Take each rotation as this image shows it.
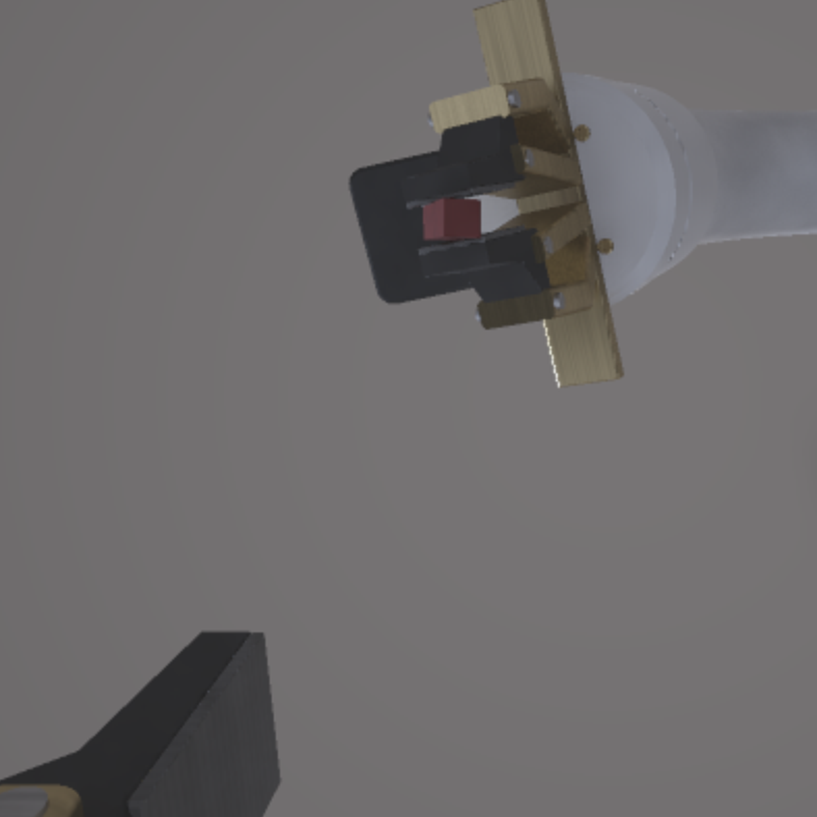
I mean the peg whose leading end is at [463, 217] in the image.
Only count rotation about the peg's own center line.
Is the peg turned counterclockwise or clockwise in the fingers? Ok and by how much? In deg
Clockwise, 13.6°
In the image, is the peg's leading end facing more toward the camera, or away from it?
Toward
